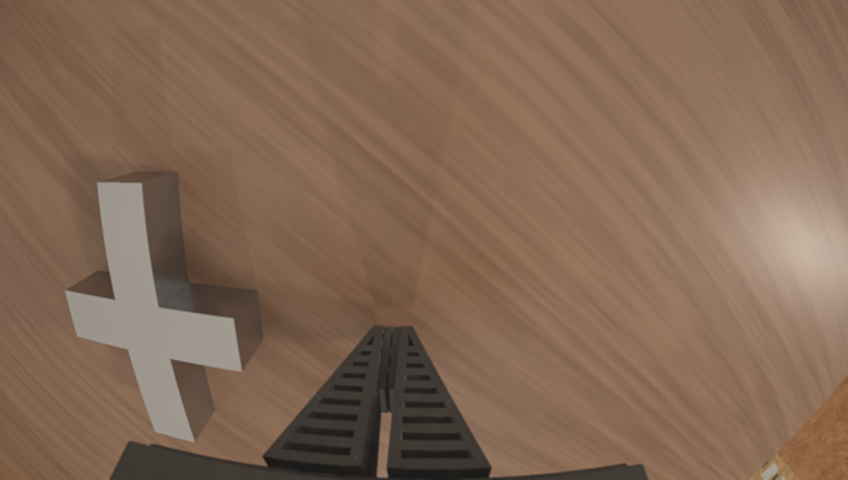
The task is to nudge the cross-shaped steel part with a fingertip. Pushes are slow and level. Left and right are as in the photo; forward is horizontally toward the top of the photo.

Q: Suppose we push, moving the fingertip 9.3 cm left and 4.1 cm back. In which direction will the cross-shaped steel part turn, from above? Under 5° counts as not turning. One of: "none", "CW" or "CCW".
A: CW

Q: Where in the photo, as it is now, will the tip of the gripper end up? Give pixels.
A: (177, 409)

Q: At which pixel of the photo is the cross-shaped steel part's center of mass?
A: (157, 316)

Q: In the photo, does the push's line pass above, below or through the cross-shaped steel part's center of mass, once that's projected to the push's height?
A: Below it

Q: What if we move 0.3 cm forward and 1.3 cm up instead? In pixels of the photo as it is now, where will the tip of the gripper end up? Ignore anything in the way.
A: (390, 354)

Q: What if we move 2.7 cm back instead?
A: (396, 403)
